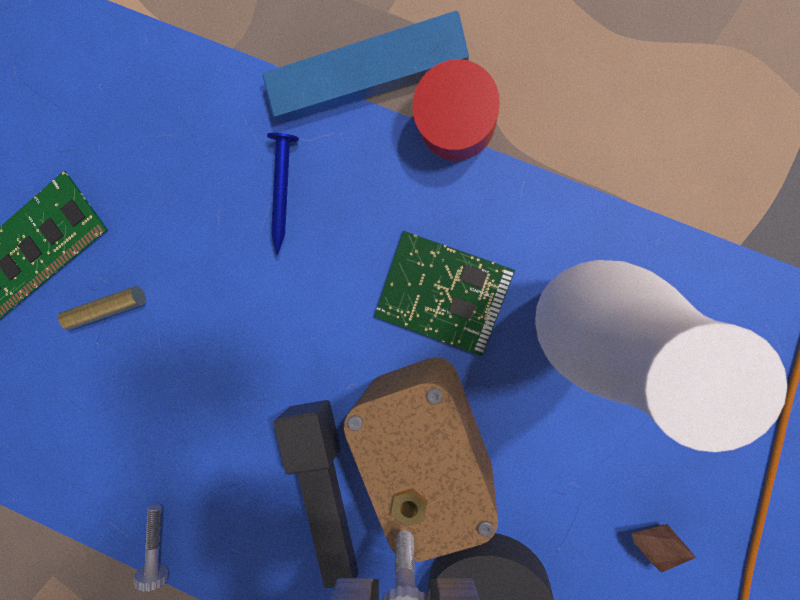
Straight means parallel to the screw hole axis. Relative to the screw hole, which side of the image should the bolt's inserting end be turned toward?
Right
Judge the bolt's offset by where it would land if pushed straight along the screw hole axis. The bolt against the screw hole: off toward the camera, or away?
away
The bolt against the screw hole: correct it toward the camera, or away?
toward the camera
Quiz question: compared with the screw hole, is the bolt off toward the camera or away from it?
Away from it
